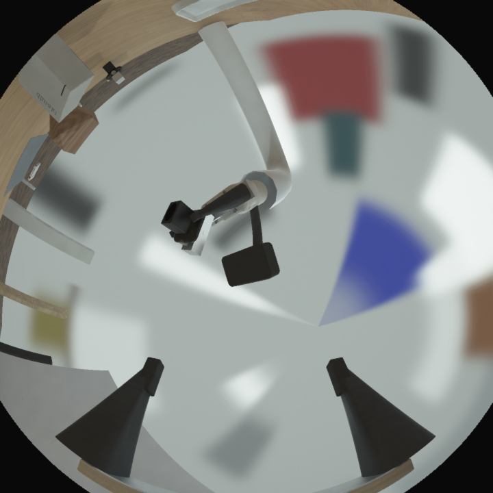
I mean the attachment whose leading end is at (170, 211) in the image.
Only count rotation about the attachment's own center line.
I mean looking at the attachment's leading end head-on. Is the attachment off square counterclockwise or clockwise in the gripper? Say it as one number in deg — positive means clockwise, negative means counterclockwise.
15
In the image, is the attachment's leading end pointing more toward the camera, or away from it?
toward
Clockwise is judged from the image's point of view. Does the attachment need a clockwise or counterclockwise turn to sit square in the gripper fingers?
counterclockwise
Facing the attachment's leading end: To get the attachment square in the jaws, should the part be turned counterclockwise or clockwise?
counterclockwise
